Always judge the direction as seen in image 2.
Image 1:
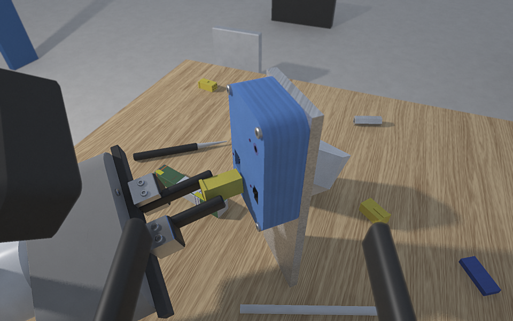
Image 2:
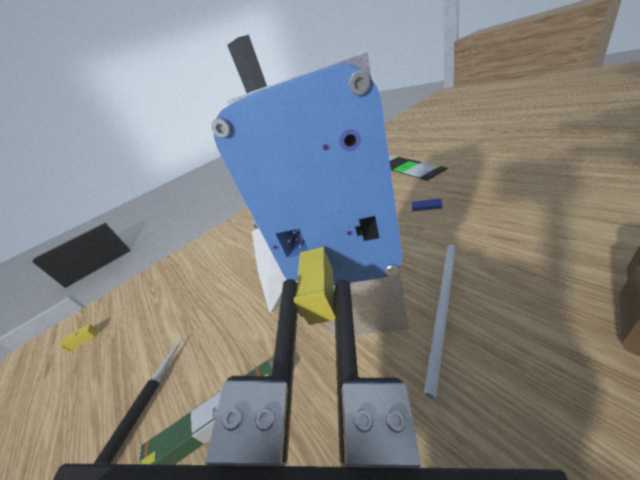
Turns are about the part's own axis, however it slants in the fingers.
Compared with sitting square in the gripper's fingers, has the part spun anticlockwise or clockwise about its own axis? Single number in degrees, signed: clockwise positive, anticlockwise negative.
-19
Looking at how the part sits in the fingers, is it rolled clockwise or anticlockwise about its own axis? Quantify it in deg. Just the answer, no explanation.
anticlockwise, 19°
